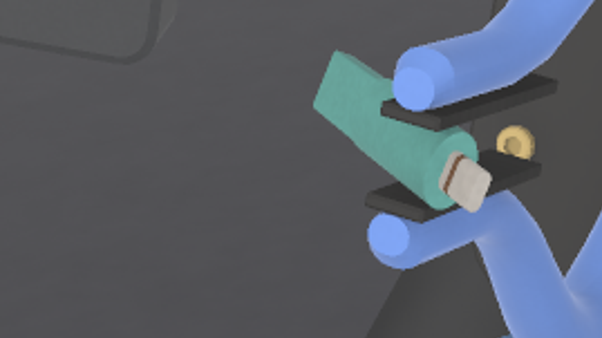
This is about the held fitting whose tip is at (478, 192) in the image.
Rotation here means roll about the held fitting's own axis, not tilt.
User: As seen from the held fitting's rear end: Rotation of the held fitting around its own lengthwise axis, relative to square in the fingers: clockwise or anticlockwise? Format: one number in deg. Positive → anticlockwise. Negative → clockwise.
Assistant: +14.2

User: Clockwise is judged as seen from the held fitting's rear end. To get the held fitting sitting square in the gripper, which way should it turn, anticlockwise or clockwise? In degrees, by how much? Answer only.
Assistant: 14.2° clockwise

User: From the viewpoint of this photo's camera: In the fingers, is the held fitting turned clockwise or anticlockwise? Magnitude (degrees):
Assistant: 14.2° clockwise

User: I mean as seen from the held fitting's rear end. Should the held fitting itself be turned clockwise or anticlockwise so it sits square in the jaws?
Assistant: Clockwise
